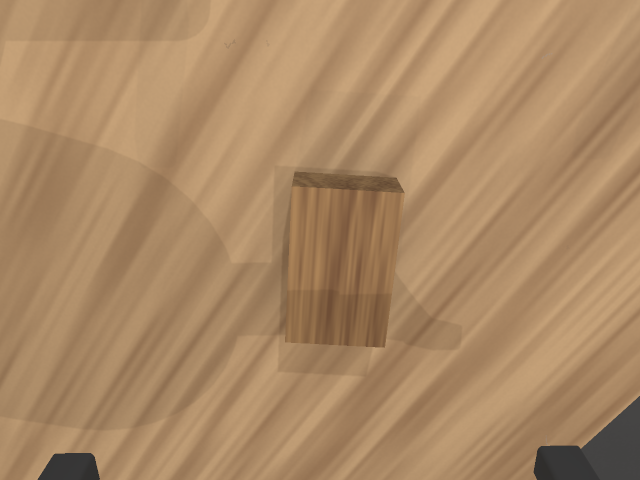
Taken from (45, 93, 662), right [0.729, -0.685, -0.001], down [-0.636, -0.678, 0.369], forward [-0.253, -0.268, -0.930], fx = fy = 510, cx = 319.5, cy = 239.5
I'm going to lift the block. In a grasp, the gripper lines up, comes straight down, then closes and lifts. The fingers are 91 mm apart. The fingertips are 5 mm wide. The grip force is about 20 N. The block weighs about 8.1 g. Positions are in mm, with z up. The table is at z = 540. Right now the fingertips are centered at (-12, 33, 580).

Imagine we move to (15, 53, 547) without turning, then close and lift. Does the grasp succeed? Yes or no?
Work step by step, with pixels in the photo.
Open fingertips: (155, 261) and (526, 254)
Their height above the table: 7 mm
Way in: clear.
The fingers overlap it by 6 mm from their tips.
Width at the pads: 25 mm
Once gripped, the pads press on it about 5° from head-on.
Weight: about 8.1 g
Center of mass: (340, 260), 1 mm horizontally from the middle of where it's gripped
The pads can hold that.
Answer: Yes

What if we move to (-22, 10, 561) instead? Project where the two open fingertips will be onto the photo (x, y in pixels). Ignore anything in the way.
(174, 477) and (524, 472)

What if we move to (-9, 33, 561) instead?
(136, 399) and (513, 393)
